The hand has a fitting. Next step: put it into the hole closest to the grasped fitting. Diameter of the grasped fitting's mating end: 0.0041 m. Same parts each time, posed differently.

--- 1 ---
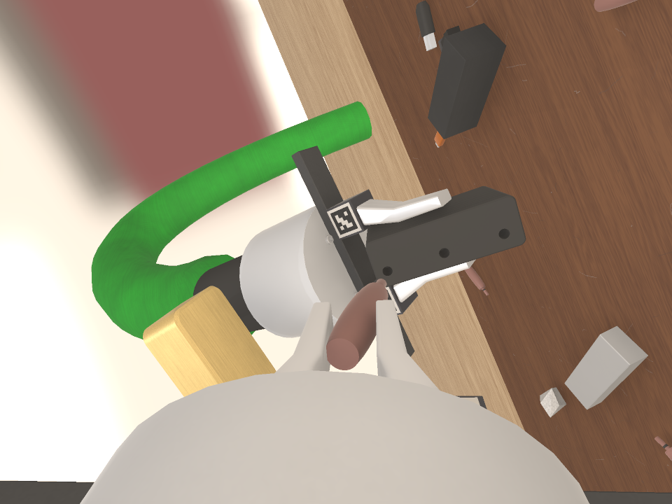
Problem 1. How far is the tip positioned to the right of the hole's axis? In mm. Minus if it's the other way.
-2.8

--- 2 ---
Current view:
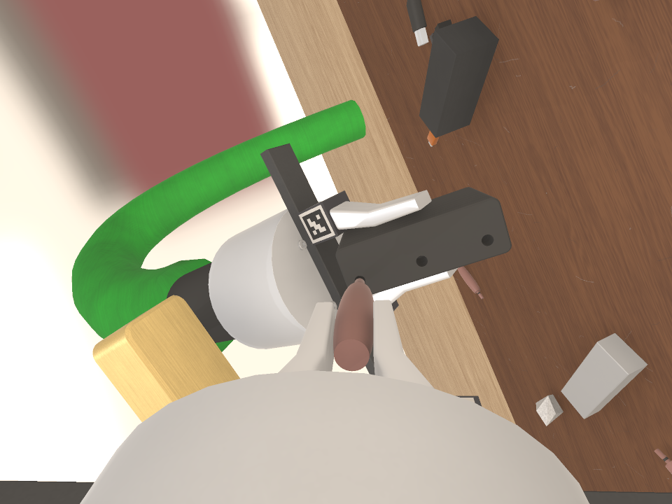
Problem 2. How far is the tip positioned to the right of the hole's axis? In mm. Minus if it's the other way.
0.0
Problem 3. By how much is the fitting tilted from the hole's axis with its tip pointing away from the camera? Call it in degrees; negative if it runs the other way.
0.0

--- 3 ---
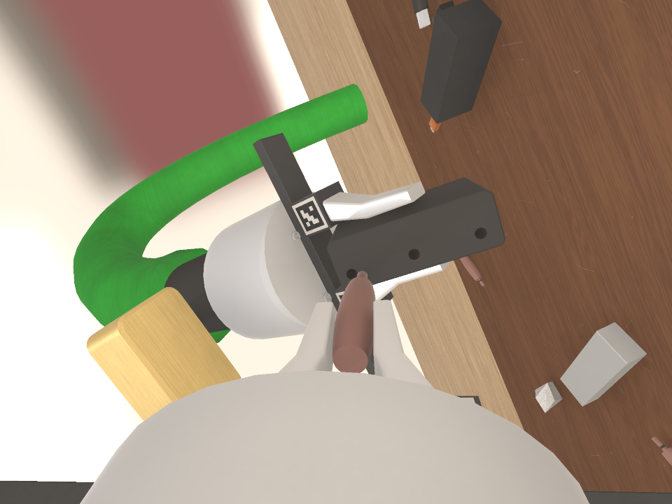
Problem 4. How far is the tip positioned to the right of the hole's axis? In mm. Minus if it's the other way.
4.1
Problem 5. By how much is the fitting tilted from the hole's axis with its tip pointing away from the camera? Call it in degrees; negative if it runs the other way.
-2.8

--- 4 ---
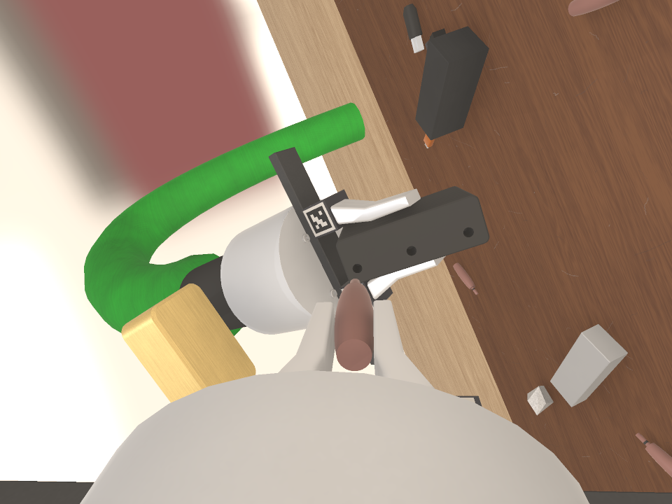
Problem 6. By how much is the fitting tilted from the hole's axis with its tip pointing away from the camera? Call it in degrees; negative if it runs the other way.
0.5

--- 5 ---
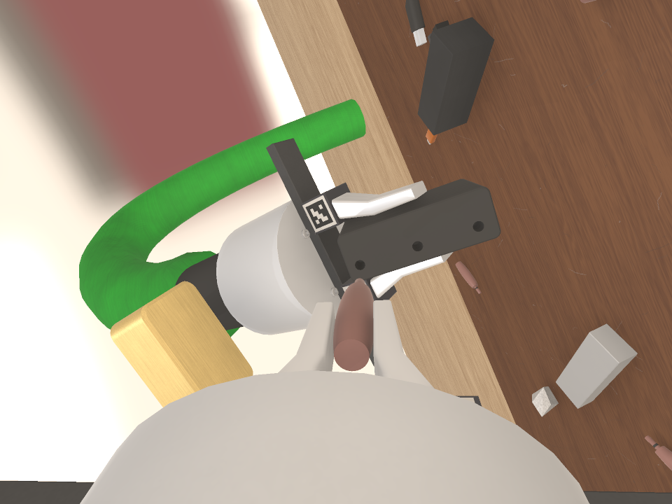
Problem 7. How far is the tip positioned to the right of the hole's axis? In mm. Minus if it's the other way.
0.7
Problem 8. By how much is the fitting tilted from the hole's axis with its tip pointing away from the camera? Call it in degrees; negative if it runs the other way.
0.0

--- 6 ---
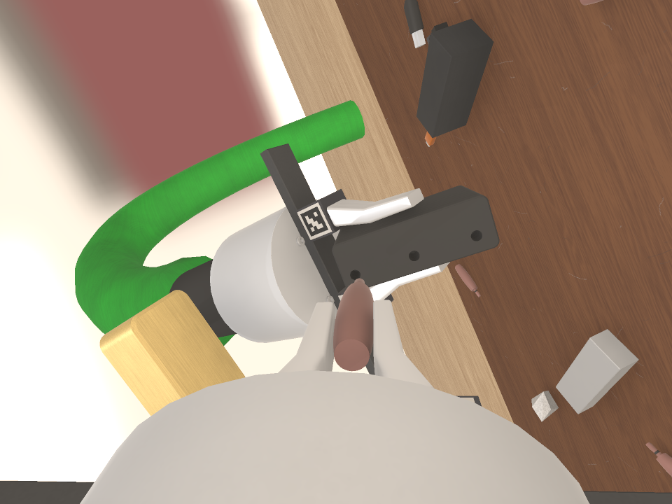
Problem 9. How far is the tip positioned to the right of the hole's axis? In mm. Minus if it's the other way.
2.1
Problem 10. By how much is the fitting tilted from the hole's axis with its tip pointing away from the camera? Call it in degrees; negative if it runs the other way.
0.0

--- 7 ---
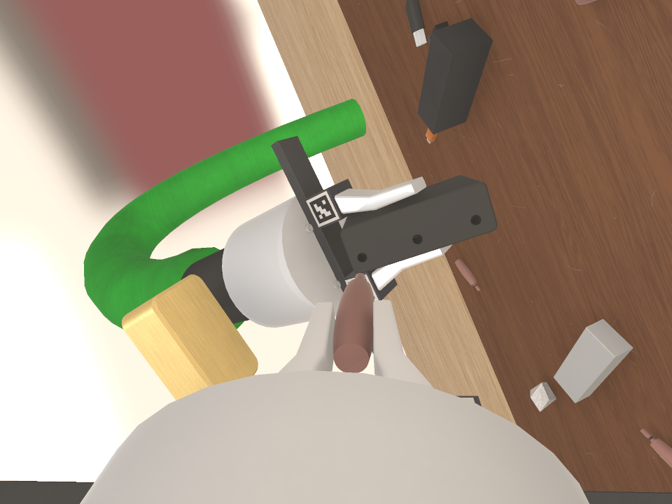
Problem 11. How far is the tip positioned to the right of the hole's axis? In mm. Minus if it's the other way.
0.2
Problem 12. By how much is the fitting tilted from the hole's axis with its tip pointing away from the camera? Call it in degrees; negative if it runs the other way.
-3.4

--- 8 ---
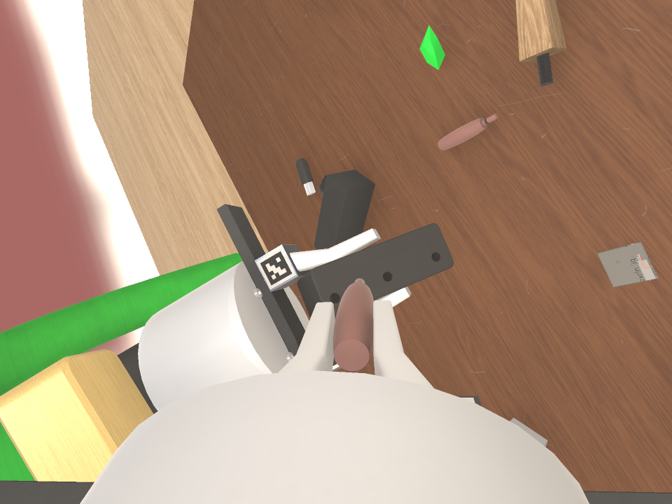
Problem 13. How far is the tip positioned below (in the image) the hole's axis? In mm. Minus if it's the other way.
-2.6
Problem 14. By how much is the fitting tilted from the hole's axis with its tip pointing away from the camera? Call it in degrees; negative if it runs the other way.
26.9
